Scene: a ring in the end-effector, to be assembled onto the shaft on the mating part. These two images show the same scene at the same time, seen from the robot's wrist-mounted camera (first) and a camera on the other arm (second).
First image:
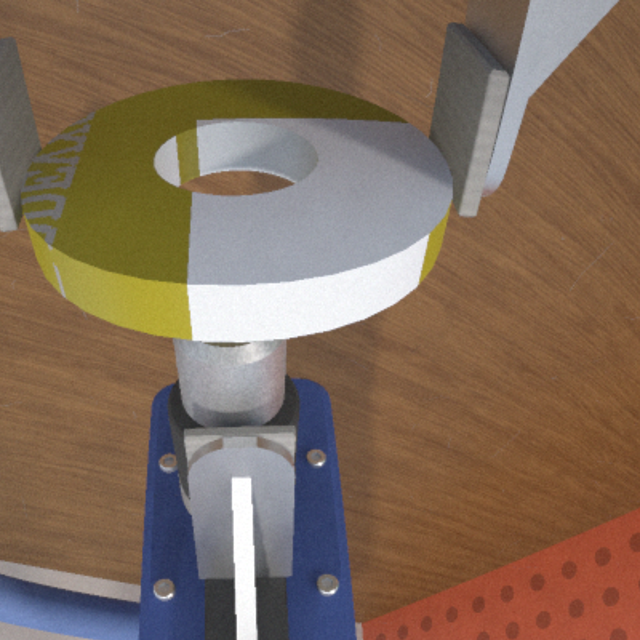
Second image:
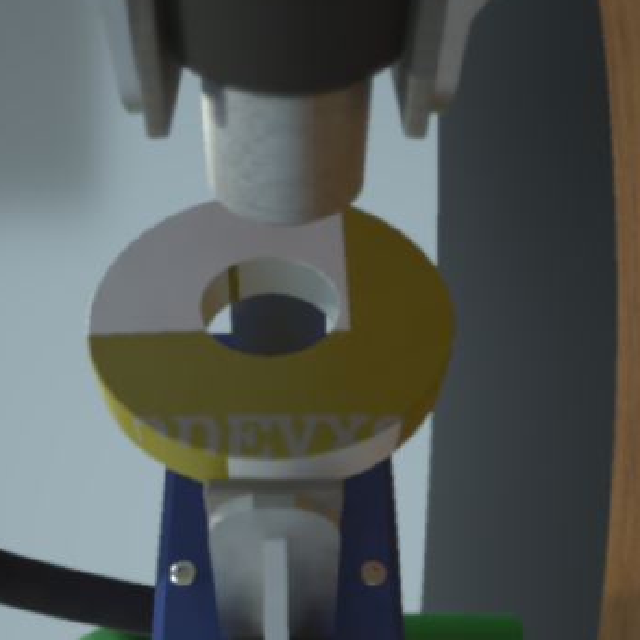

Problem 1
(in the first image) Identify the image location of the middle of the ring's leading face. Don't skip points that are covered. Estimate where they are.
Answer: (237,206)

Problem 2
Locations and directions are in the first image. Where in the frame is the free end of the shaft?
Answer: (229,315)

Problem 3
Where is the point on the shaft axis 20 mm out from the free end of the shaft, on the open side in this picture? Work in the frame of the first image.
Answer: (223,209)

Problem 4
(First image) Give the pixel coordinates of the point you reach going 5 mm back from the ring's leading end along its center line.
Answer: (236,174)

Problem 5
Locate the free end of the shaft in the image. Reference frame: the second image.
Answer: (286,189)

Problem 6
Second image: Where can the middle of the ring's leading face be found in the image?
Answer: (269,303)

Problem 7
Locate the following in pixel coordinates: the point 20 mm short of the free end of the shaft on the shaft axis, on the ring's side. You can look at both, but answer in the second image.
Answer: (286,303)

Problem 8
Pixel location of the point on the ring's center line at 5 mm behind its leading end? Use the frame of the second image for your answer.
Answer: (270,327)

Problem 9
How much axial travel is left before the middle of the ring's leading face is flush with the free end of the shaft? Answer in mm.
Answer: 21.9 mm

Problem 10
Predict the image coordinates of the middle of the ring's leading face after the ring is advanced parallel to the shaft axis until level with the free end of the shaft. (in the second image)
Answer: (267,180)

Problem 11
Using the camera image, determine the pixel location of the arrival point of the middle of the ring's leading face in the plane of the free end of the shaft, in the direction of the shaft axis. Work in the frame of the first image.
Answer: (241,325)

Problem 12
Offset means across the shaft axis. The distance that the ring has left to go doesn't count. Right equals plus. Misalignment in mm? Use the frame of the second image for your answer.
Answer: -2.3 mm

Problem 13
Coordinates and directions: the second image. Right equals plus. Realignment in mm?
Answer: 2.3 mm

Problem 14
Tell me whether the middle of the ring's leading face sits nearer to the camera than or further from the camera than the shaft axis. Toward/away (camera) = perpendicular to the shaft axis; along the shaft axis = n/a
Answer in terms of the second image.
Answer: Further

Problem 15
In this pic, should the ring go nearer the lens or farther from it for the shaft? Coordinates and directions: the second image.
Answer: Nearer
